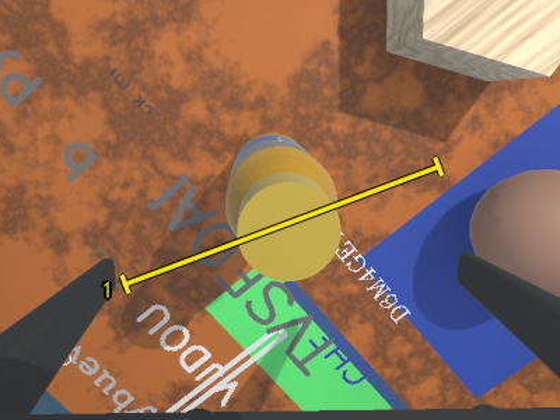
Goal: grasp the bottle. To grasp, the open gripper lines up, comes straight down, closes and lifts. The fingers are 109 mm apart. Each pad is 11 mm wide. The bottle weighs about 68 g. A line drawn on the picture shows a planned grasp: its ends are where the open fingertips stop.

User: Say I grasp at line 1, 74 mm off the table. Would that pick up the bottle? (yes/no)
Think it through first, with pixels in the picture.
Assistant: Open fingertips: [125, 284] and [438, 166]
Way in: clear.
The fingers overlap it by 22 mm from their tips.
Width at the pads: 32 mm
Once gripped, the pads press on it about 25° from head-on.
Weight: about 68 g
Center of mass: [276, 189], 5 mm horizontally from the middle of where it's gripped
The pads can hold that.
Answer: yes
